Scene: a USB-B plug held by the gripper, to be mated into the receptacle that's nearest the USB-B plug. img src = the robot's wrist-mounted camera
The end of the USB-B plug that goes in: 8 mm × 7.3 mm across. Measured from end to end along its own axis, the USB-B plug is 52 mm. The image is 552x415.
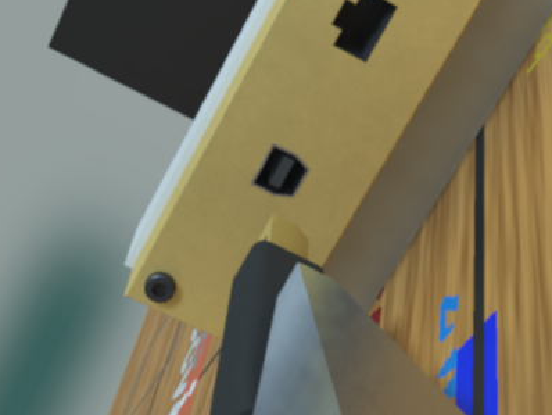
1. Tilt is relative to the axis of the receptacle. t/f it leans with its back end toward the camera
false
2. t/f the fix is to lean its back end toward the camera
true
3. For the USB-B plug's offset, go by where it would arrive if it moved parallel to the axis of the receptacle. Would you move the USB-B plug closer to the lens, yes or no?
Yes
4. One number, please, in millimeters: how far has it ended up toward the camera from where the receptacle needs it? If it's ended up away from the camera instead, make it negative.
-0.9 mm
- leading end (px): [281, 241]
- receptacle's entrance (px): [281, 173]
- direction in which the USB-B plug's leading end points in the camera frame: [0.00, -0.39, 0.92]
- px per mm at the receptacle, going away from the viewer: 4.8
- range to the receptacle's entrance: 20.2 cm
